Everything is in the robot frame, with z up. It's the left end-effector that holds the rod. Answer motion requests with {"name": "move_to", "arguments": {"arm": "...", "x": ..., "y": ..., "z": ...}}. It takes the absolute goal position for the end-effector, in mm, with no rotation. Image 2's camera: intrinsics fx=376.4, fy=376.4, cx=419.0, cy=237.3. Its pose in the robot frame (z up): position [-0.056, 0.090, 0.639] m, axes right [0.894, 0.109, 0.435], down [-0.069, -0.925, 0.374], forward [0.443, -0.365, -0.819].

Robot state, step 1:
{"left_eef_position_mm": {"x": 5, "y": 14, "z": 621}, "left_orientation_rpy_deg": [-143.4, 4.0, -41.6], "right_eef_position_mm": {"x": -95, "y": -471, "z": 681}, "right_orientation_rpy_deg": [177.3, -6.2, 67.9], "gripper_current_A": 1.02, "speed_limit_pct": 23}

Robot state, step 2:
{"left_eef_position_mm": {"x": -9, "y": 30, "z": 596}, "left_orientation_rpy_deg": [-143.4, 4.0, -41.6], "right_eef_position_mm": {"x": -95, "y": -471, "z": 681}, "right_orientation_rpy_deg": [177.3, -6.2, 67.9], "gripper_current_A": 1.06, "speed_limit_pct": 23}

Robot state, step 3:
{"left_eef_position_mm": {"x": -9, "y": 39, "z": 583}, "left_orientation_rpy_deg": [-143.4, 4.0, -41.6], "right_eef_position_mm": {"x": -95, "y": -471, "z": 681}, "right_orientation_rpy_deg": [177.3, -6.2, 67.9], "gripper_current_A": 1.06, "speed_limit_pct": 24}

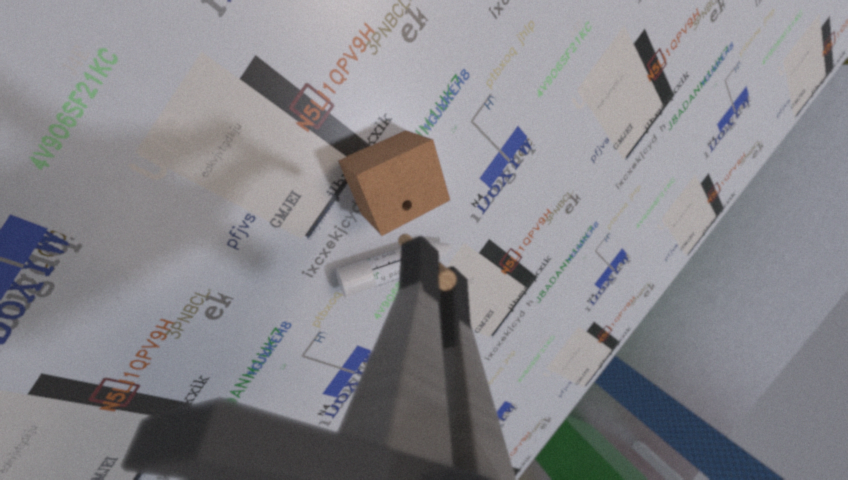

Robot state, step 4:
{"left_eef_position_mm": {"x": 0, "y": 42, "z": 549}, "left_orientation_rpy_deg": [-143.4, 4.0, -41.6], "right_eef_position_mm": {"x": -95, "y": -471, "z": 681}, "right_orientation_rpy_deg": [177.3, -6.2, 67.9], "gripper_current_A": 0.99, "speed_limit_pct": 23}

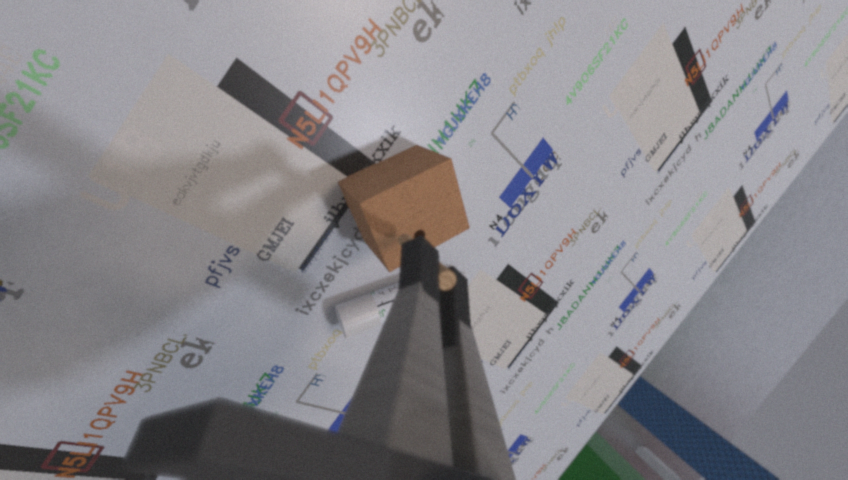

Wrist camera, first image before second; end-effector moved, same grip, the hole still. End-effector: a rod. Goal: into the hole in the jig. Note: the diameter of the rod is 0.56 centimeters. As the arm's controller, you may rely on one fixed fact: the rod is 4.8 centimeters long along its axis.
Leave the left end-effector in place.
{"name": "move_to", "arguments": {"arm": "left", "x": 0, "y": 42, "z": 549}}
